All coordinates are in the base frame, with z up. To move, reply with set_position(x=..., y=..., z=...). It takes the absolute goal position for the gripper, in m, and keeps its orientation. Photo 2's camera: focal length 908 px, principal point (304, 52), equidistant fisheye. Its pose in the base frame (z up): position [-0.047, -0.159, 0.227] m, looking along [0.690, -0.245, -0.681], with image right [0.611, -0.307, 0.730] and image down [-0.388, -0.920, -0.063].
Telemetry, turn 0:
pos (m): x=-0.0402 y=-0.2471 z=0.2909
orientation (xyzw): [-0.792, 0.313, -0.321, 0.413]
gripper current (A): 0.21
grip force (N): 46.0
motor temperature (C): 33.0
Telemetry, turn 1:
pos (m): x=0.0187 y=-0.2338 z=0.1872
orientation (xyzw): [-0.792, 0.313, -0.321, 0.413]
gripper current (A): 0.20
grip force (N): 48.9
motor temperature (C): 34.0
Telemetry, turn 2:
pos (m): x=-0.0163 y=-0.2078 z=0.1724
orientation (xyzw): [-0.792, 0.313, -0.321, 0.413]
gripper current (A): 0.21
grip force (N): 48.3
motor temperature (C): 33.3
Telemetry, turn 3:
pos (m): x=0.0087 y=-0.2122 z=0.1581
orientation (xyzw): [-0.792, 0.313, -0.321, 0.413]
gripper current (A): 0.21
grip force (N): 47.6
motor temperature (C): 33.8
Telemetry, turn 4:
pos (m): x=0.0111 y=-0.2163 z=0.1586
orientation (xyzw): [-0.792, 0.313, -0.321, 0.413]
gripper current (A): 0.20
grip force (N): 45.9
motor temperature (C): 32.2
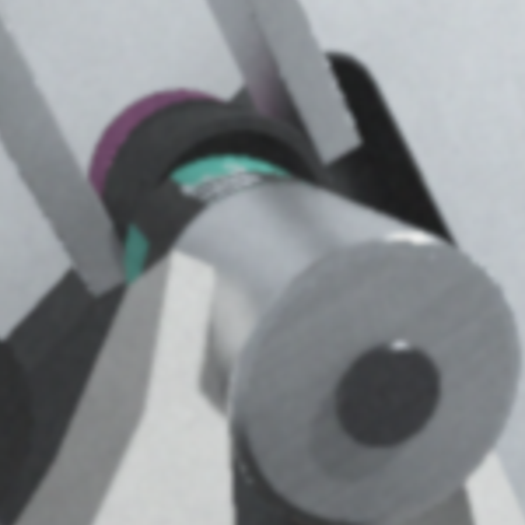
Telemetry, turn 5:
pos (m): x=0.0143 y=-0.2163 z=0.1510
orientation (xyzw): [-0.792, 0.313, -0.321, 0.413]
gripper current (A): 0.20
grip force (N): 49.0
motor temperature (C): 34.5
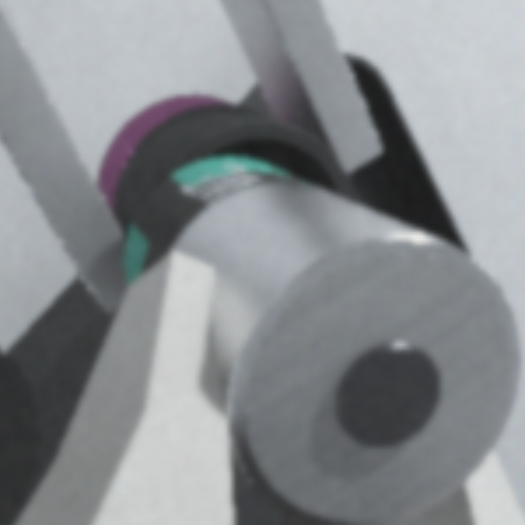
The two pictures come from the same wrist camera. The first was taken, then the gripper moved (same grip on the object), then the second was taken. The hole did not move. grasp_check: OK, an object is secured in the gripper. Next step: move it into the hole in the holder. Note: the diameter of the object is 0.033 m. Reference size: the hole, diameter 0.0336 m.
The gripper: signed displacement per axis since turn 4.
x=0.0032 y=0.0000 z=-0.0076
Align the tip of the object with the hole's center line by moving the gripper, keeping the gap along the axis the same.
set_position(x=0.0210, y=-0.2170, z=0.1538)
